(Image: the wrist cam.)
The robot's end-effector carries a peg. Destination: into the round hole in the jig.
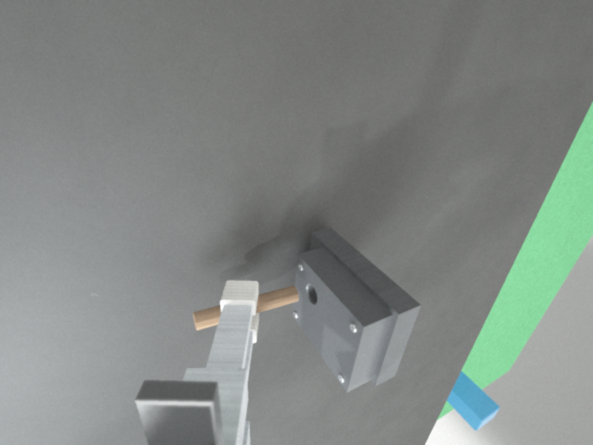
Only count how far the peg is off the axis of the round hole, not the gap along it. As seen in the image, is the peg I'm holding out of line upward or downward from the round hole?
upward

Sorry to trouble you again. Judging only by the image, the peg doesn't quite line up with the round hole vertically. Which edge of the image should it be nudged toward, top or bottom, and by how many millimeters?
Bottom, 3 mm

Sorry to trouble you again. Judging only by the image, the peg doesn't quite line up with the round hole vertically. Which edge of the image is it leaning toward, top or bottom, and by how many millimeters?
Top, 3 mm

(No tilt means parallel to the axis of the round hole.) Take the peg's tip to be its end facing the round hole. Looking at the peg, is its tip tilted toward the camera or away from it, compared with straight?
toward

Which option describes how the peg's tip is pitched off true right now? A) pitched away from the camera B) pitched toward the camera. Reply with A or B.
B

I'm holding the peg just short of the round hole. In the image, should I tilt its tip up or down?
Up

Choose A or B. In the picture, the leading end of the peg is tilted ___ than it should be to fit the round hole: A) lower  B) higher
A

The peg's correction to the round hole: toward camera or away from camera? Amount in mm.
Toward camera, 3 mm.

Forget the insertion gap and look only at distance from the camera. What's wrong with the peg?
Too far from the camera.
